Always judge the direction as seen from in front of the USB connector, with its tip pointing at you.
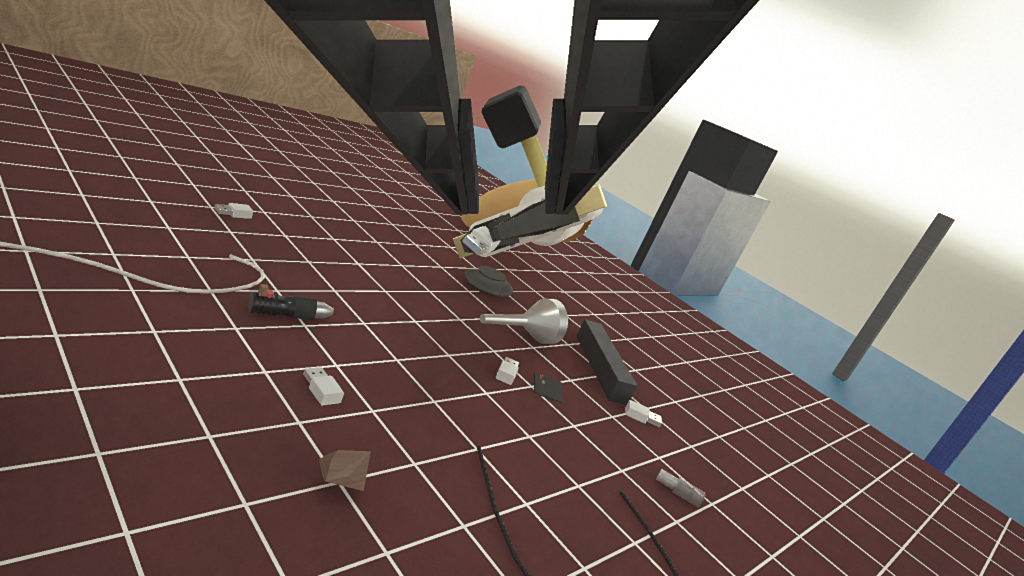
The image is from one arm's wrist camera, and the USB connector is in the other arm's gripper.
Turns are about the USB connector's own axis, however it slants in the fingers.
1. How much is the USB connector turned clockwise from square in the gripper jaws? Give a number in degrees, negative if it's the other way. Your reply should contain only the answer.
-30.1
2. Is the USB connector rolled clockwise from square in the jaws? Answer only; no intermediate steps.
no
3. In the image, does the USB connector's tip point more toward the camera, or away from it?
toward
